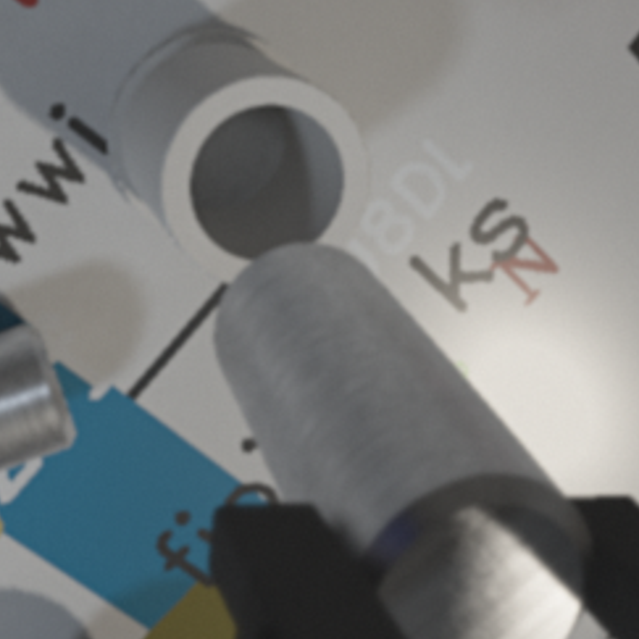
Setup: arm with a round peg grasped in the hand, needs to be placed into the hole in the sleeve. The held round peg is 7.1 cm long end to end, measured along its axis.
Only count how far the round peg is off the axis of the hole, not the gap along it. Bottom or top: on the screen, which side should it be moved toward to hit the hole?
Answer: top

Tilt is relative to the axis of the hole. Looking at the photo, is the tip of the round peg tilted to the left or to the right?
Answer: To the right.

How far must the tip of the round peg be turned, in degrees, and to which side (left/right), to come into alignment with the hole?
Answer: 3.3 degrees, left

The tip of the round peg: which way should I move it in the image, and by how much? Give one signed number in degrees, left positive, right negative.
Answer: 3.3°

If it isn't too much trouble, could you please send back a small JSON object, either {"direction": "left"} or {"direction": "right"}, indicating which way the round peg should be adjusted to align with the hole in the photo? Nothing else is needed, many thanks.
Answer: {"direction": "right"}

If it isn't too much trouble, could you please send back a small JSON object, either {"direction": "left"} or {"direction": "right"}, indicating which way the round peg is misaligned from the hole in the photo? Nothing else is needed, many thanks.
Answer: {"direction": "left"}
